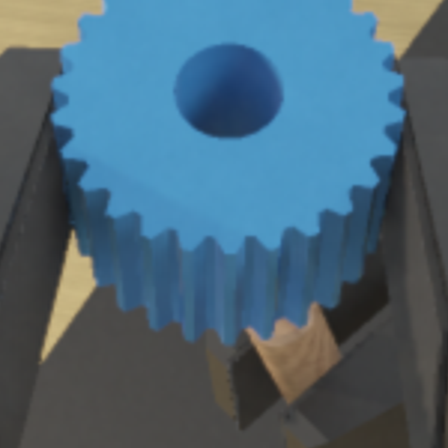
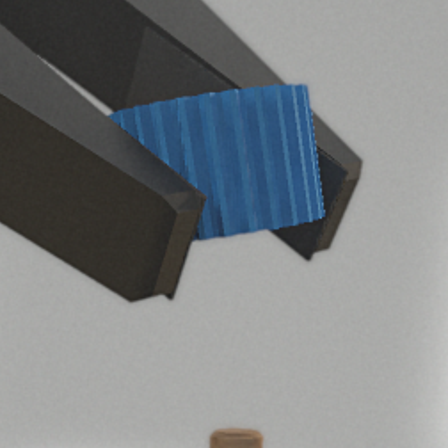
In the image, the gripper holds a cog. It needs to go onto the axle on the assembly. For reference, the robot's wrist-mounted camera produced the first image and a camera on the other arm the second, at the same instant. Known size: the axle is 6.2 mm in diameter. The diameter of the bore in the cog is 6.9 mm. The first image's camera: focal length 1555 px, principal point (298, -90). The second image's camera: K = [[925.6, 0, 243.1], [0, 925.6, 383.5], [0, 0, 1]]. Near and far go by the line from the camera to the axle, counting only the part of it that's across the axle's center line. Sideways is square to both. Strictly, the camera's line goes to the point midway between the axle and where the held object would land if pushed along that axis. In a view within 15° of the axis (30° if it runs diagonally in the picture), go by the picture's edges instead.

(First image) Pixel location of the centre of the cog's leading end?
(227, 192)
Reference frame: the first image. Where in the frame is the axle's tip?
(277, 307)
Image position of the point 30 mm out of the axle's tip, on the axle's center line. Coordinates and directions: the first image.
(187, 128)
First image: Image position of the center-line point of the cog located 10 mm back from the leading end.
(228, 121)
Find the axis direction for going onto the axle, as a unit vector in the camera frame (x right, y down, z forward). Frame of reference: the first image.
[0.19, 0.60, 0.78]
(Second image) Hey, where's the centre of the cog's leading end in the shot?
(226, 230)
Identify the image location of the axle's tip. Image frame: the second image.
(236, 430)
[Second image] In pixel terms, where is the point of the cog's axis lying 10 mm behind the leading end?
(212, 138)
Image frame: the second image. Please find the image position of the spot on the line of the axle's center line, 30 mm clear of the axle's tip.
(240, 161)
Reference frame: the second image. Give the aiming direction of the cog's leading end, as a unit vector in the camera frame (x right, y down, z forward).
[0.15, 0.96, 0.23]
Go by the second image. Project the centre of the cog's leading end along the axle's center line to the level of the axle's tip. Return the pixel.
(223, 430)
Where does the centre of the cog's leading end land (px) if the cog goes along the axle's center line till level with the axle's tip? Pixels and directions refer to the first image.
(289, 317)
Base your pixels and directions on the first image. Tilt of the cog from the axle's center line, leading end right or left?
Left
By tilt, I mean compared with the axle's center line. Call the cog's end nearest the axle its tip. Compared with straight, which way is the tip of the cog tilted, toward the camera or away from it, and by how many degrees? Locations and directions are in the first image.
Away from the camera, 6°
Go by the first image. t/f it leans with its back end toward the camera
true
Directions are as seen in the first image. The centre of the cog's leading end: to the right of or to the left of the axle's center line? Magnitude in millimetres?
Right, 0.5 mm
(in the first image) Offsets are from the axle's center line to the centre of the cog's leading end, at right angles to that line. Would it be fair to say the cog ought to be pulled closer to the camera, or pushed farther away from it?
pushed
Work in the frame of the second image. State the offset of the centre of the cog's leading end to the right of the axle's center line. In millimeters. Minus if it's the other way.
-1.4
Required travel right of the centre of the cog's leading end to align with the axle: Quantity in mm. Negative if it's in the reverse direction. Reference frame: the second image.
1.4
